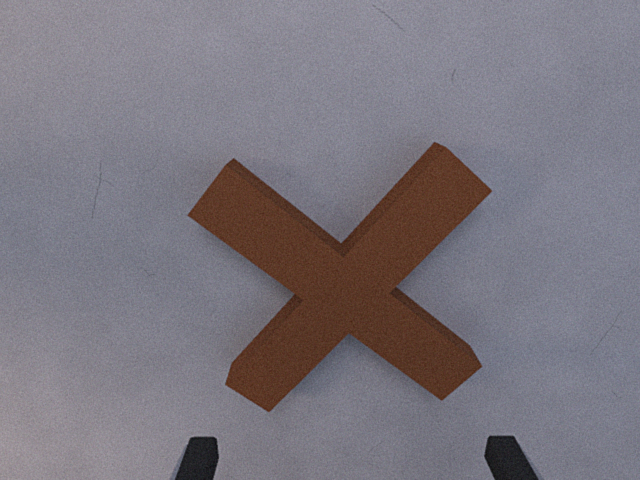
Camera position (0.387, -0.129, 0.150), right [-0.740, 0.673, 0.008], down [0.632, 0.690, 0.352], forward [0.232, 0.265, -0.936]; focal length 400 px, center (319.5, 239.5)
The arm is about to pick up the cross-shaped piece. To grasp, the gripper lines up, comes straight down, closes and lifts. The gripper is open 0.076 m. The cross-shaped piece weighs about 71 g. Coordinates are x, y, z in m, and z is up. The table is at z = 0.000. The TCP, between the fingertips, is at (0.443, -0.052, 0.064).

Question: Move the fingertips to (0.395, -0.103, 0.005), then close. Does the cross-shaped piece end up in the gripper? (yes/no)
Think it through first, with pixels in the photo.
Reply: Open fingertips: (242, 164) and (452, 165)
Their height above the table: 0.005 m
Way in: a finger hits the cross-shaped piece at (480, 180).
Answer: no

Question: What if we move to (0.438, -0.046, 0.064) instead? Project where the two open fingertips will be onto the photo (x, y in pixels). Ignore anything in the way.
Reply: (246, 449) and (511, 447)

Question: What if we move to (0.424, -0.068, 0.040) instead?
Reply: (239, 326) and (477, 325)

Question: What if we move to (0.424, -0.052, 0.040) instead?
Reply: (274, 357) and (505, 356)

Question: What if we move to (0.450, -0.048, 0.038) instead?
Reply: (231, 400) and (447, 400)

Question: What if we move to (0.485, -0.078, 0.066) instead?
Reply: (54, 476) and (319, 475)

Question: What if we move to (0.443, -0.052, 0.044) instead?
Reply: (232, 396) and (461, 395)

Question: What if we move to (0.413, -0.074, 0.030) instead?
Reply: (256, 278) and (484, 278)
